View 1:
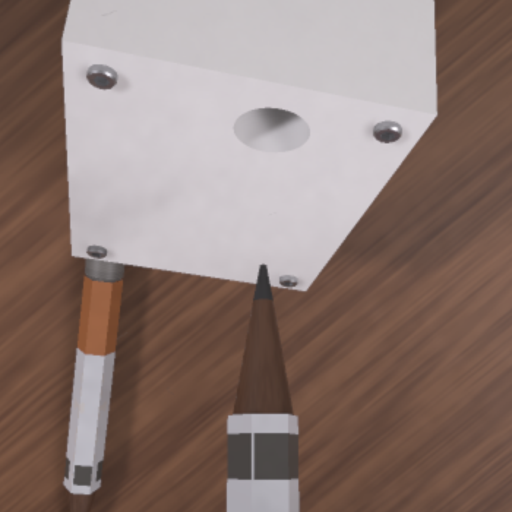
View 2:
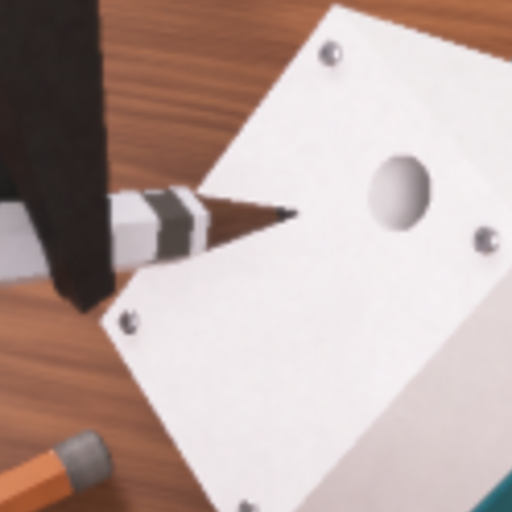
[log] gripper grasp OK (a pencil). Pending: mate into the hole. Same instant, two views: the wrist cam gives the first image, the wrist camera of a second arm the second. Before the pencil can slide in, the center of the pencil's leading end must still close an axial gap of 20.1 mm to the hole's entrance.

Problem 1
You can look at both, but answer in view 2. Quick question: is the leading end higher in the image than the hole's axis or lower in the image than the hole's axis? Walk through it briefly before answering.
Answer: Leading end at [296, 213], hole at [399, 193]
Gap along the axis ≈ 20.1 mm
Pushed straight in, it lands at [381, 226]
Its miss has a component of 36.0 px toward the bottom of the picture
Scale that way ≈ 6.63 px/mm
Offset = 36.0 / 6.63 = 5.4 mm
So: Lower

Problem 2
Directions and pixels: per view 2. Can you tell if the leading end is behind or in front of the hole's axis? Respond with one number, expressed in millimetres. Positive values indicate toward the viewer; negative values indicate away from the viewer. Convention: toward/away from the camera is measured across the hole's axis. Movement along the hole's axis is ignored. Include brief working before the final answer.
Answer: View 2: leading end at [296, 213], hole at [399, 193]
View 1: leading end at [263, 265], hole at [271, 131]
Let g be the gap along the axis, d the offset away from view 2's camera, and s the offset downward in view 2
s ≈ 5.4 mm
In view 2 it looks 13.7 mm out along the axis: 0.6 g + 0.8 d - 0.02 s = 13.7
In view 1 it looks 0.3 mm across the axis (right is positive): -0.91 d + 0.42 s = 0.3
Solving: g = 20.1 mm, d = 2.2 mm
So: -2.2

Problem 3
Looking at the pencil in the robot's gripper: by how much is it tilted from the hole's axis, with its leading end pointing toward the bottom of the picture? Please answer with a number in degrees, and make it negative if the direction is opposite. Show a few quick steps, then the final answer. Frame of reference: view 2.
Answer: Leading end at [296, 213]
50 mm back along its center line: [14, 244]
If it were straight, that would be at [21, 169]
The difference has a component of 75.1 px toward the bottom of the picture
At about 8.52 px/mm, that's 75.1 / 8.52 = 8.8 mm
Its back end leans asin(8.8 / 50) = 10° that way, so its leading end points toward the top of the picture
So: -10
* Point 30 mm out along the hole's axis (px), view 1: [257, 312]
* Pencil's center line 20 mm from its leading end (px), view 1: [263, 398]
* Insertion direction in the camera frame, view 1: [0.07, -0.92, 0.40]
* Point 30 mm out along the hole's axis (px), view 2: [268, 168]
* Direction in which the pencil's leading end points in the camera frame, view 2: [0.69, -0.10, 0.72]
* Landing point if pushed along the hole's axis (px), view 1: [272, 152]
